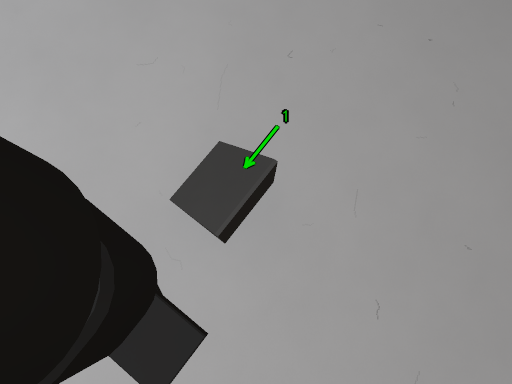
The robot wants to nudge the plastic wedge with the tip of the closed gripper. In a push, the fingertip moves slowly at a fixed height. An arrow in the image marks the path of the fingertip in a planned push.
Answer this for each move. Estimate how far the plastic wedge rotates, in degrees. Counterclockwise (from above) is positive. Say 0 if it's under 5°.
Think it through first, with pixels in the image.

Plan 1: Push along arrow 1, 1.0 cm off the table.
Center of mass: [228, 192]
Path: [277, 127] to [245, 166]
Looking along the push, its line passes 0.2 cm right of the center of mass.
That leaves almost no lever to turn it.
Answer: 0
